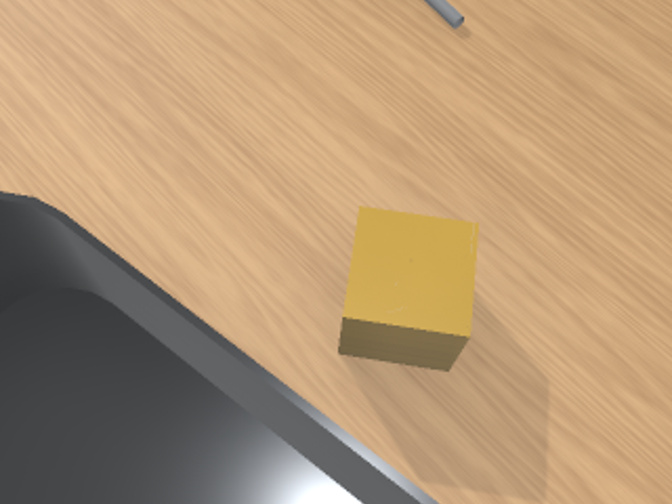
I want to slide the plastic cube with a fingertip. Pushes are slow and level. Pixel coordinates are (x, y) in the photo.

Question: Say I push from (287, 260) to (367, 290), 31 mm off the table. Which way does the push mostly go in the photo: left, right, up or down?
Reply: right

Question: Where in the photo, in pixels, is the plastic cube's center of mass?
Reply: (405, 291)

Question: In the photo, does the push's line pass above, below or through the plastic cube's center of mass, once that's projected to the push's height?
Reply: Below it

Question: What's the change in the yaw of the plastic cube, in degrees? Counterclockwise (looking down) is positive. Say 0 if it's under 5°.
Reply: 16
